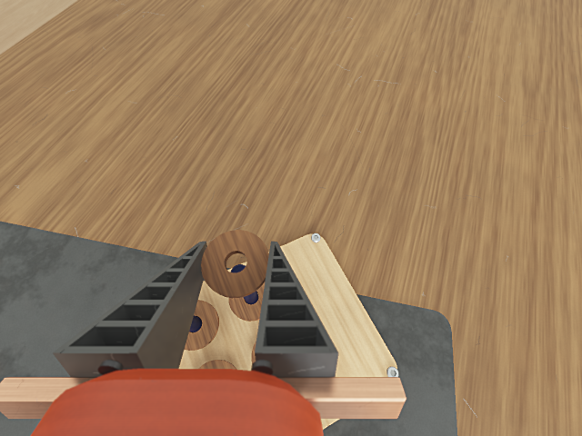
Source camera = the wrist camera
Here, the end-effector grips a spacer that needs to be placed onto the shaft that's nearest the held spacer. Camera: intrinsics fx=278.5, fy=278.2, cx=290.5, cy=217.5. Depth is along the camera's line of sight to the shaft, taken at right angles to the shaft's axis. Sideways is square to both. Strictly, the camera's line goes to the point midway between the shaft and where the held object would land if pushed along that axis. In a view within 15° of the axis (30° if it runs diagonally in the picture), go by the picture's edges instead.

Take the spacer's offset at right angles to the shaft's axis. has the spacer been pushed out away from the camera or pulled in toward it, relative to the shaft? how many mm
pushed out away from the camera, 1.7 mm

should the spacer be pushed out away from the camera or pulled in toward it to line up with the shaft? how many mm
pulled in toward the camera, 1.7 mm

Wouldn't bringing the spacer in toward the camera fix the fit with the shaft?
Yes

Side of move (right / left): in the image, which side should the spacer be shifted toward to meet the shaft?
Left
